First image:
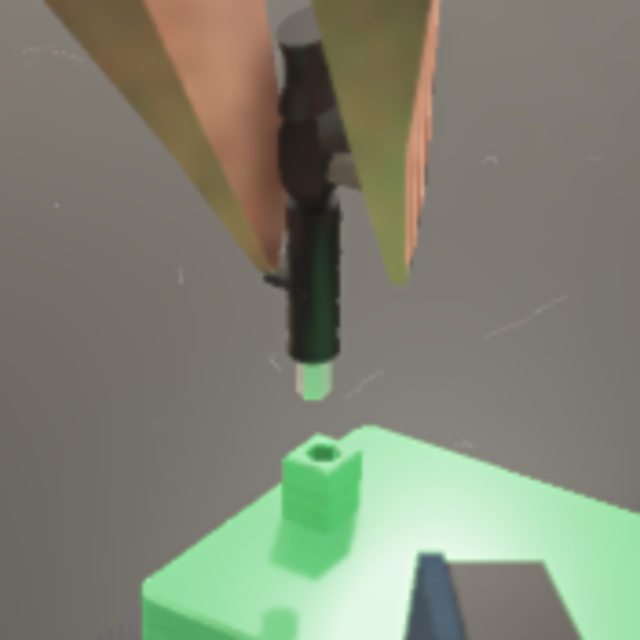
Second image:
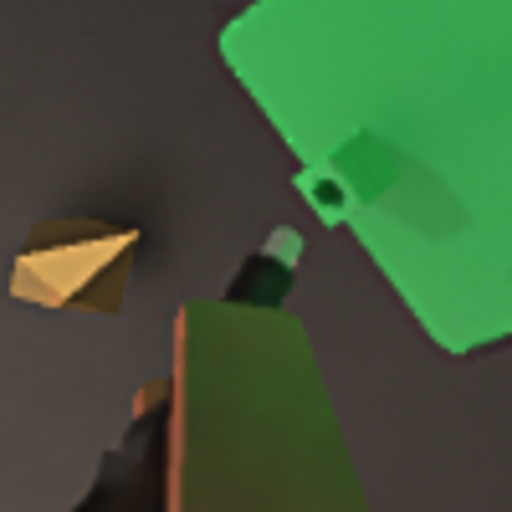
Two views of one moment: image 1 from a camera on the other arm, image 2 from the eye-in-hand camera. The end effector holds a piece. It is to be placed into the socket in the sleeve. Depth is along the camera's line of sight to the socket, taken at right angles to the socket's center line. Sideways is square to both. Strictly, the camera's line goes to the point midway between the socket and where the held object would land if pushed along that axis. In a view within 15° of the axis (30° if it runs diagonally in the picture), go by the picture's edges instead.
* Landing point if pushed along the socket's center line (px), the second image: [327, 206]
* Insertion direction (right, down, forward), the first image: [0.03, 0.84, 0.55]
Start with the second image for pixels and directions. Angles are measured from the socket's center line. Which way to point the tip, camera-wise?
Toward the camera.
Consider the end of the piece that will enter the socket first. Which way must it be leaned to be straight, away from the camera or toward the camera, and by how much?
Toward the camera, 3°
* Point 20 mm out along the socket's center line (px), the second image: [243, 268]
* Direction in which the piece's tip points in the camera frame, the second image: [0.50, -0.60, 0.63]
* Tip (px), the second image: [288, 241]
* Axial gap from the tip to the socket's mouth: 9.8 mm
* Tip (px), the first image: [313, 390]
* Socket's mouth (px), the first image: [323, 452]
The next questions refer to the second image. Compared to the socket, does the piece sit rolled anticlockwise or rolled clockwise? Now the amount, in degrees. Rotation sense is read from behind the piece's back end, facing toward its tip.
Hard to tell from this view: probably between 12° clockwise and 22° anticlockwise. I'd look again from closer, or from another side.
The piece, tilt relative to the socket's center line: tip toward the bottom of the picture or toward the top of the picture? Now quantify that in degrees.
Up, 12°
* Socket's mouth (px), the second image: [327, 194]
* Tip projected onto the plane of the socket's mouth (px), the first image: [310, 453]
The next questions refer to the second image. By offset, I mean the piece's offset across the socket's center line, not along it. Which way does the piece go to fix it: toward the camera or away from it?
Toward the camera, 1.4 mm.
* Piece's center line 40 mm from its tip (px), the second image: [153, 462]
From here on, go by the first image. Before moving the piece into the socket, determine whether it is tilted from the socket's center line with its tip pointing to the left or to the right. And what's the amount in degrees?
Right, 2°
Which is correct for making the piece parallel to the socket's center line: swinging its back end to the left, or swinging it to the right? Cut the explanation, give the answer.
Right
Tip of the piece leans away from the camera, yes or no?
Yes
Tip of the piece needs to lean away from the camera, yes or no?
No
